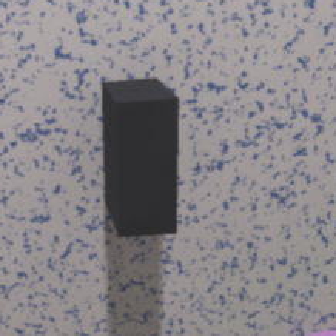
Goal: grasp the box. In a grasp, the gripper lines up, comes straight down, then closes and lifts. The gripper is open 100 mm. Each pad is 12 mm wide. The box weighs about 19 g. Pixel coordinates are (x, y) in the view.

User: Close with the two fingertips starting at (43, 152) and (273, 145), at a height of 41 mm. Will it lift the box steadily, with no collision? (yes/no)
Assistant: yes
